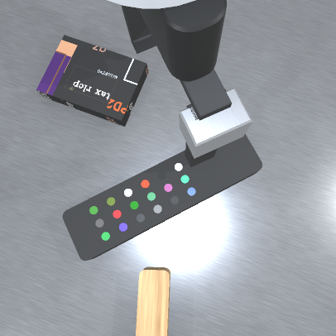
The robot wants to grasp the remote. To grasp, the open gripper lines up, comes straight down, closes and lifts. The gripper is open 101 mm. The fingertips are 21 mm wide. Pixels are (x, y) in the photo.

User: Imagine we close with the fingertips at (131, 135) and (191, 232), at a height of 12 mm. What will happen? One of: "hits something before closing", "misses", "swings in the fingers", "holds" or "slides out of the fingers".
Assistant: holds
